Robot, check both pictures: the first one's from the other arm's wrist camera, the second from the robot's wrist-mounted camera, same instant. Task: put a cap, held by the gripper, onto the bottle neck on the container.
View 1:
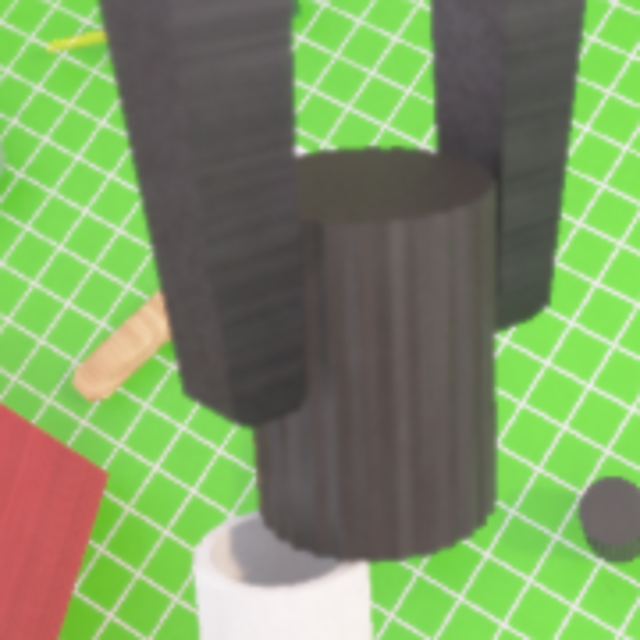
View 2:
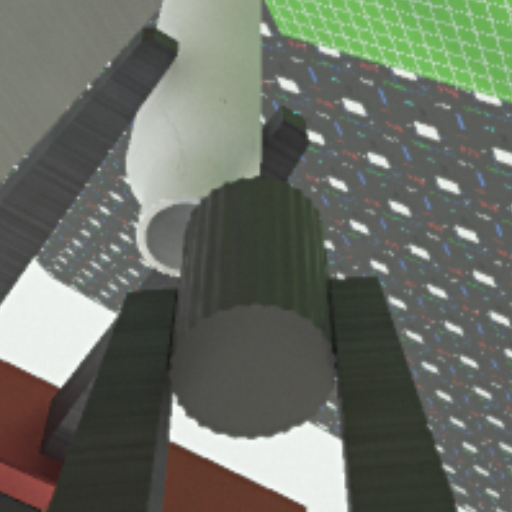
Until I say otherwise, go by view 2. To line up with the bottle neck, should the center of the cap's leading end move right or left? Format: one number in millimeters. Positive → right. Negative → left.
-9.1
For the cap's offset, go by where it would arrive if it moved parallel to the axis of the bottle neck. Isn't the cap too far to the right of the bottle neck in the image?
Yes
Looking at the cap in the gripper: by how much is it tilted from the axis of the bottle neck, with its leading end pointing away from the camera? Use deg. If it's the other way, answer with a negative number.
0.0
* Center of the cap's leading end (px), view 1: [378, 499]
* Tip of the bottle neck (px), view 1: [280, 548]
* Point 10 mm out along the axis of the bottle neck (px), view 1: [272, 426]
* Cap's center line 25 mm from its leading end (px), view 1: [365, 188]
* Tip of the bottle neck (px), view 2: [185, 237]
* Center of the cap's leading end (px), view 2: [255, 237]
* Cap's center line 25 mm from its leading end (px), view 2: [253, 370]
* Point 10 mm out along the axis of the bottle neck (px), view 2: [179, 285]
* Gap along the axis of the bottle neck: 0.6 mm
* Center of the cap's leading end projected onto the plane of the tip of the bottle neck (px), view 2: [255, 234]
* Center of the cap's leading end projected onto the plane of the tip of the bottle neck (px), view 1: [378, 506]
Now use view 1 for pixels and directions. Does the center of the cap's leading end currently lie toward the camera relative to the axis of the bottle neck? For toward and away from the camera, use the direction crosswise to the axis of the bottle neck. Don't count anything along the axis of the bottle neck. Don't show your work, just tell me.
No
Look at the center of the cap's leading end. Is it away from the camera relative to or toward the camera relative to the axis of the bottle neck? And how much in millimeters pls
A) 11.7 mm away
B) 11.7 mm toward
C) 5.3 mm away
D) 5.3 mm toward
C
